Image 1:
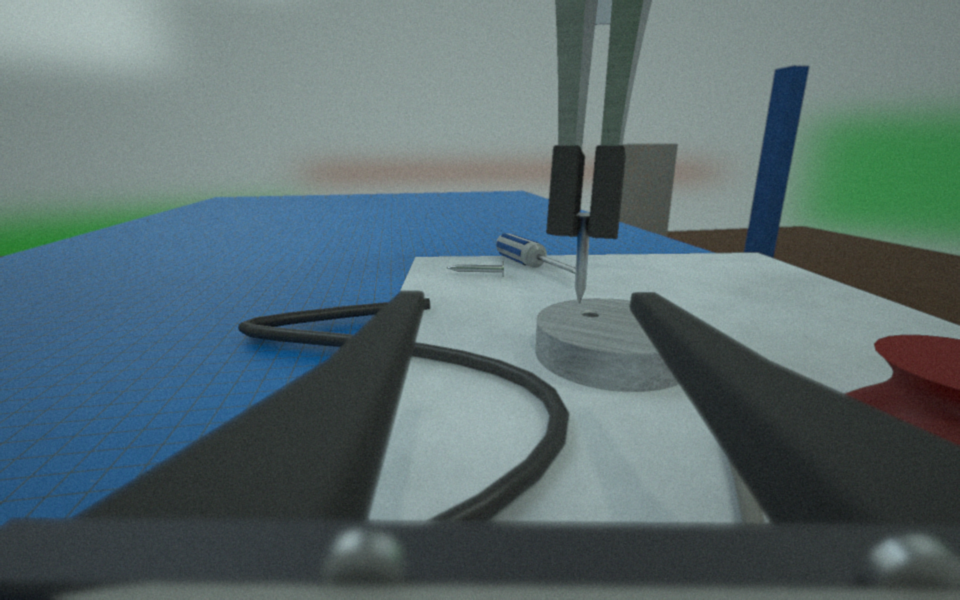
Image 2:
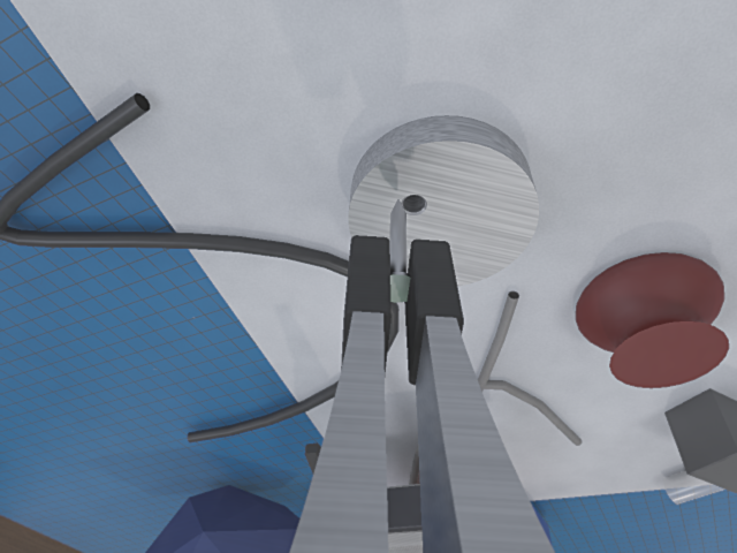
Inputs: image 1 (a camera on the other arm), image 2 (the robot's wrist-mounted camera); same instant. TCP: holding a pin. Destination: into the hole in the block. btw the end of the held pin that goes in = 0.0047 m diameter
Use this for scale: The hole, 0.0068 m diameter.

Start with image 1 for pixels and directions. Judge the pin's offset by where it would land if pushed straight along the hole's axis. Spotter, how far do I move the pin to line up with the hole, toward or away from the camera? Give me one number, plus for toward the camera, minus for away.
+4.0 mm

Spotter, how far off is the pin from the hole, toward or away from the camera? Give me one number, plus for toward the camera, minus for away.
-4.0 mm

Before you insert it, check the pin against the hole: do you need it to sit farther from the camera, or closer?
Closer

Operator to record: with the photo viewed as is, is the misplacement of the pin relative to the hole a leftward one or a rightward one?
Leftward

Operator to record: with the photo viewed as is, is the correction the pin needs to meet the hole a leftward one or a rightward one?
Rightward

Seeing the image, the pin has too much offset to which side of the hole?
The left
